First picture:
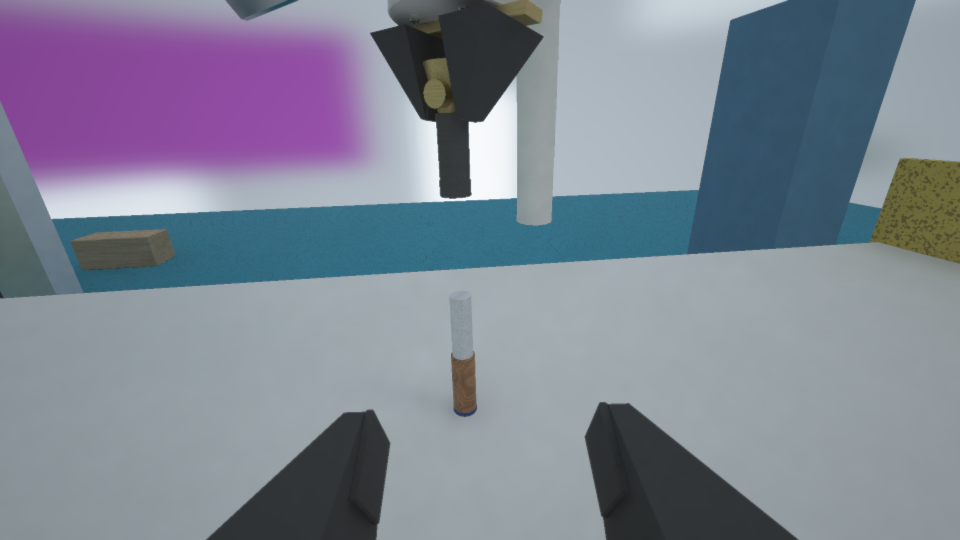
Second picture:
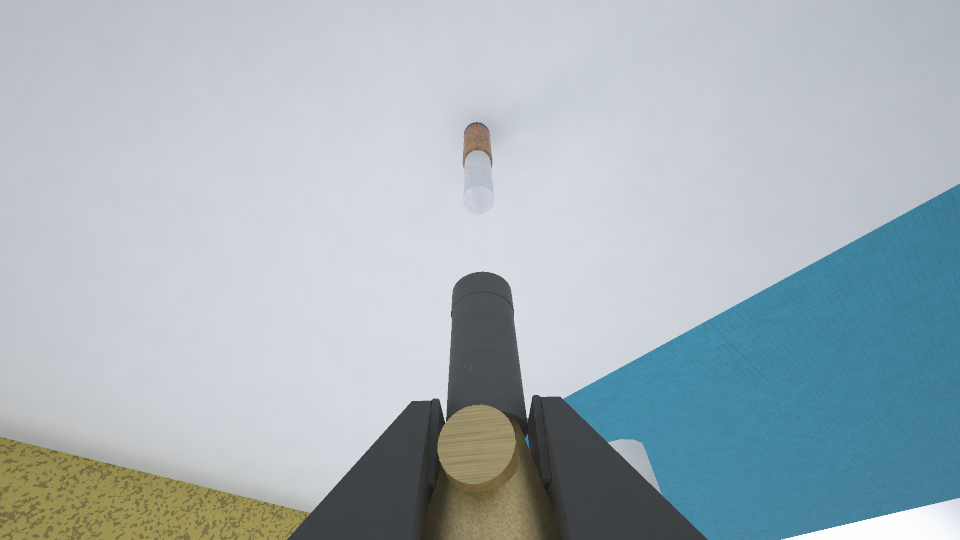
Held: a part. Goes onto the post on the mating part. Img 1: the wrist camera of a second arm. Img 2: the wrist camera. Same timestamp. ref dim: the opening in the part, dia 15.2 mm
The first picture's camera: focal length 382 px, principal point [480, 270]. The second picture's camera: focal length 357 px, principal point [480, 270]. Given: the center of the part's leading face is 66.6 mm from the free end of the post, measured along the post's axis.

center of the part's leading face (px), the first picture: [455, 195]
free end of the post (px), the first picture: [460, 295]
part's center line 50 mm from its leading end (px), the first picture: [451, 106]
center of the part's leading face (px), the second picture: [481, 294]
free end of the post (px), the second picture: [478, 200]
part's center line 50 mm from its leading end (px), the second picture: [487, 447]
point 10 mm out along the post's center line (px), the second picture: [479, 210]
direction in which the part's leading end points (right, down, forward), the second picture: [-0.02, -0.62, 0.79]
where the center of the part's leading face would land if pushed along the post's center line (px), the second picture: [478, 200]
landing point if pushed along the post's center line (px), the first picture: [460, 295]

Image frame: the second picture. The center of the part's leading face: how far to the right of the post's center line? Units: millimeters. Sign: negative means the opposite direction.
0.0

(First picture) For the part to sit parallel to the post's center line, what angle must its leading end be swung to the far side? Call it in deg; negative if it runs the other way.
0
